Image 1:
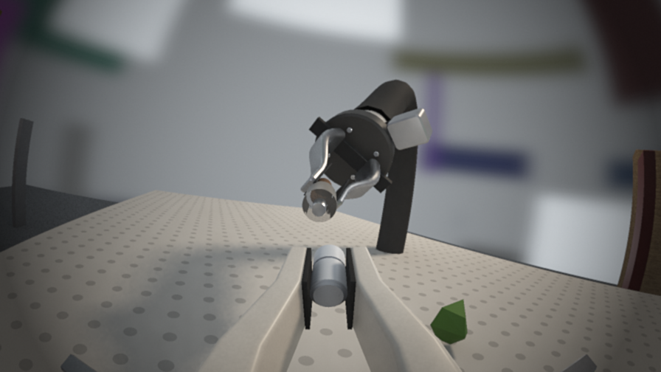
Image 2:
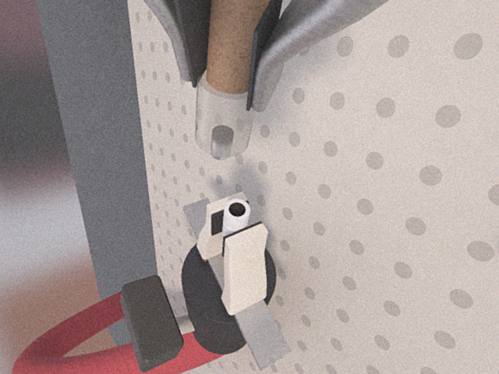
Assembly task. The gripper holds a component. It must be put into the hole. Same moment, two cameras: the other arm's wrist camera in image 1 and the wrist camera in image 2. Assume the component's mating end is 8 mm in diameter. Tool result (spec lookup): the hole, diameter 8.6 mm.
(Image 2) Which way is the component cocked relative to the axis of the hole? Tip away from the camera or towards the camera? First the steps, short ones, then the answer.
Tip at [220, 153]
50 mm back along its center line: [237, 21]
If it were straight, that would be at [226, 22]
The difference has a component of 3.4 px away from the camera
At about 1.75 px/mm, that's 3.4 / 1.75 = 1.9 mm
Its rear end leans asin(1.9 / 50) = 2° that way, so its tip points towards the camera
=> towards
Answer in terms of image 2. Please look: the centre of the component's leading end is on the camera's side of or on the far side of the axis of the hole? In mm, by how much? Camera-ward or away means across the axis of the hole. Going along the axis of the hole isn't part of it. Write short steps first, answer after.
Image 2: tip at [220, 153], hole at [237, 209]
Image 1: tip at [318, 209], hole at [329, 257]
Let g be the gap along the axis, d the offset away from image 2's camera, and s the offset to the right in image 2
s ≈ -9.7 mm
In image 2 it looks 21.0 mm out along the axis: 0.54 g + 0.84 d + 0.05 s = 21.0
In image 1 it looks 26.0 mm out along the axis: 0.53 g - 0.44 d - 0.72 s = 26.0
Solving: g = 37.2 mm, d = 1.6 mm
=> far side, 1.6 mm
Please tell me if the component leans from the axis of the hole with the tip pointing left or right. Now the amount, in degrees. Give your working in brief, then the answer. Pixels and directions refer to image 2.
Tip at [220, 153]
50 mm back along its center line: [237, 21]
If it were straight, that would be at [226, 22]
The difference has a component of 10.8 px right
At about 3.78 px/mm, that's 10.8 / 3.78 = 2.9 mm
Its rear end leans asin(2.9 / 50) = 3° that way, so its tip points left
=> left, 3°
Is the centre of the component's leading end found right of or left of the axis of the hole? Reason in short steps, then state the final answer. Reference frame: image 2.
Tip at [220, 153], hole at [237, 209]
Gap along the axis ≈ 37.1 mm
Pushed straight in, it lands at [217, 204]
Its miss has a component of 19.8 px left
Scale that way ≈ 2.03 px/mm
Offset = 19.8 / 2.03 = 9.8 mm
=> left
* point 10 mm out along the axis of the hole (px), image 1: [329, 246]
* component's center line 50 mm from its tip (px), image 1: [322, 190]
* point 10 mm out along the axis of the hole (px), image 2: [238, 197]
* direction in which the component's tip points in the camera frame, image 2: [-0.17, 0.62, 0.76]
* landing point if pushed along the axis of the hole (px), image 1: [313, 241]
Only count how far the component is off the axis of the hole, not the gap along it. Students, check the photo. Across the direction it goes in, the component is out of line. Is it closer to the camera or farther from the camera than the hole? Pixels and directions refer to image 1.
Closer
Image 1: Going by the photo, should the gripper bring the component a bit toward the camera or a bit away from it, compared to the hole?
A bit away from the camera, 7.0 mm.
